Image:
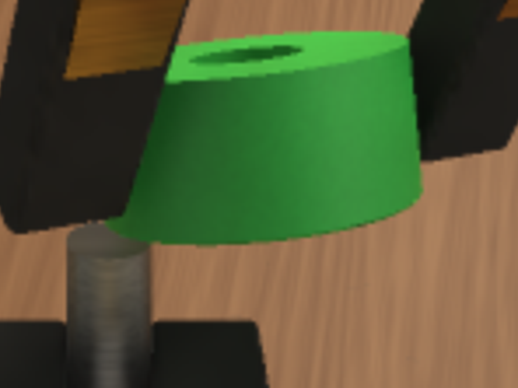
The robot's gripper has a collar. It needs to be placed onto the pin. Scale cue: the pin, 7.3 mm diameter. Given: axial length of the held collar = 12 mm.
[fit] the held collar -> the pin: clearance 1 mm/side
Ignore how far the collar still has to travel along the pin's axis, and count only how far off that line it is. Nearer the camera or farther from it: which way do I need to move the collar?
Farther from it.
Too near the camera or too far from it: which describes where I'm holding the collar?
Too near the camera.
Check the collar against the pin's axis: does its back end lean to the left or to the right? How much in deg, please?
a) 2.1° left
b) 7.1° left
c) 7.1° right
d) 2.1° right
b
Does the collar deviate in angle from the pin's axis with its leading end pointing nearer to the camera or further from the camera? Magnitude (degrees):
13.0° nearer
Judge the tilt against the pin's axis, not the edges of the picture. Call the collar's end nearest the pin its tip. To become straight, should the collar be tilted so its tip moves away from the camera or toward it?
It should be tilted so its tip moves away from the camera.
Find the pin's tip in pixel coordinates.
(109, 239)
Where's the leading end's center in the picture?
(261, 206)
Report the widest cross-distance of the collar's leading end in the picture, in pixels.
320
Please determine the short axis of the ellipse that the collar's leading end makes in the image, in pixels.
68
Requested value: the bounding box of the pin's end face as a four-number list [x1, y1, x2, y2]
[65, 221, 152, 259]
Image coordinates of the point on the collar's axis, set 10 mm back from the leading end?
(248, 84)
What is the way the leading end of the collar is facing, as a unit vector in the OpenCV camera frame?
[0.11, 0.99, 0.10]
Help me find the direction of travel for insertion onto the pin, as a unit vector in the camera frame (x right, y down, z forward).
[0.00, 0.94, 0.33]
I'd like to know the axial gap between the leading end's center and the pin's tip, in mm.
5.1
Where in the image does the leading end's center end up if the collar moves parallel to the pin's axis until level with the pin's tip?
(259, 262)
